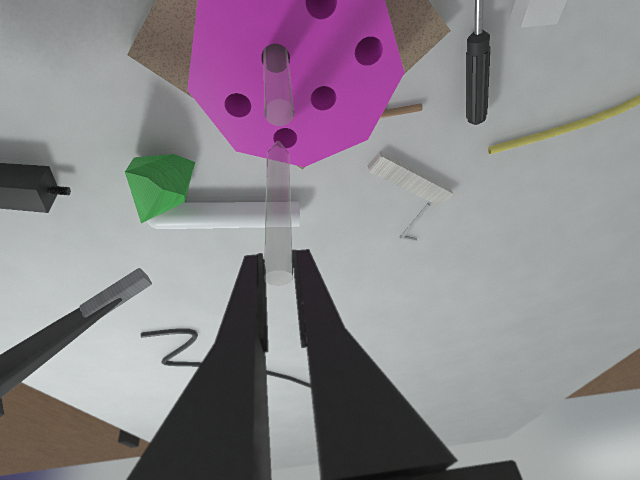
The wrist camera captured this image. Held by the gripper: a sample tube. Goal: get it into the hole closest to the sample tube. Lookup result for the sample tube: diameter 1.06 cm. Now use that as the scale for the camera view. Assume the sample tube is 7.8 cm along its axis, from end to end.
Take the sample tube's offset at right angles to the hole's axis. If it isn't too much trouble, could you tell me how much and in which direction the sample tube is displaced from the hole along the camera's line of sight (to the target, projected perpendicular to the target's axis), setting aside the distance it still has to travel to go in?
3.6 mm toward the camera

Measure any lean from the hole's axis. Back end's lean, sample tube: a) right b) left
b

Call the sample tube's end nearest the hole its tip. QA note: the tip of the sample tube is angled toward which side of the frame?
Right

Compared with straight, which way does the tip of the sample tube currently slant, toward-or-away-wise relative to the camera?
Toward the camera

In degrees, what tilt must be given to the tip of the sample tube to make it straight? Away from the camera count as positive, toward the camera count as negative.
+2°

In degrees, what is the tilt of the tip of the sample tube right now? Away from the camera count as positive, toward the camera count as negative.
-2°

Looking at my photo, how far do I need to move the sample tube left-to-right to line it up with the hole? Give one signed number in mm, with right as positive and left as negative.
+3.8 mm

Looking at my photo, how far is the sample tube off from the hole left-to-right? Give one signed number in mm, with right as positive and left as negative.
-3.8 mm

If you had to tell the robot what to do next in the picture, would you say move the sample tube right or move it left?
I'd say move it right.
